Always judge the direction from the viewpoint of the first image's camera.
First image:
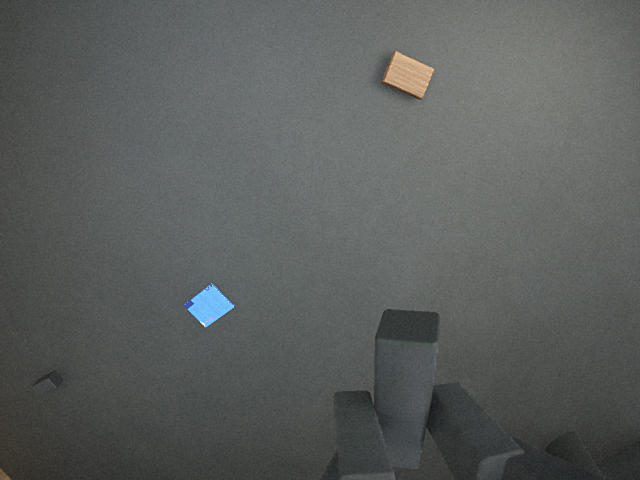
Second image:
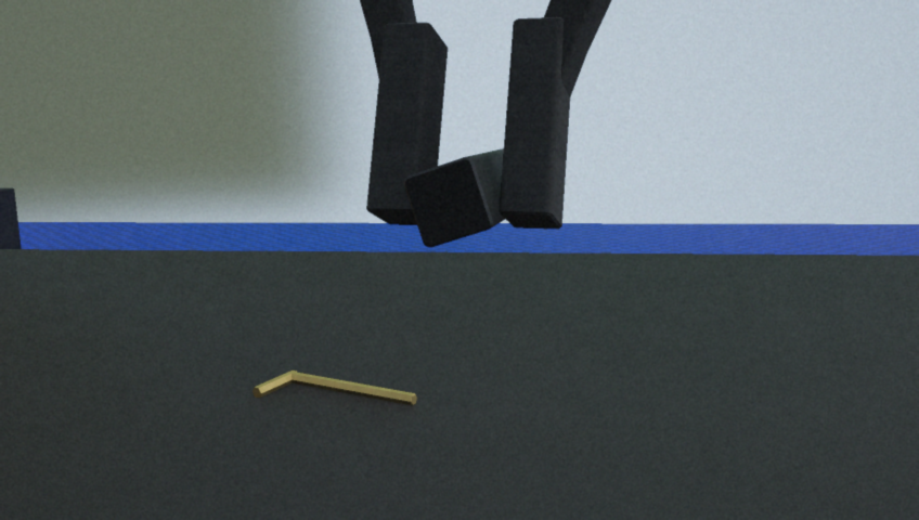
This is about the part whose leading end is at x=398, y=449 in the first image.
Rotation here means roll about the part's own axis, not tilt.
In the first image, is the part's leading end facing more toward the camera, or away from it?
Away

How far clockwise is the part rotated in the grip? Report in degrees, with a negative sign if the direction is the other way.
18

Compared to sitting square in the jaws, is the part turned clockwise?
Yes
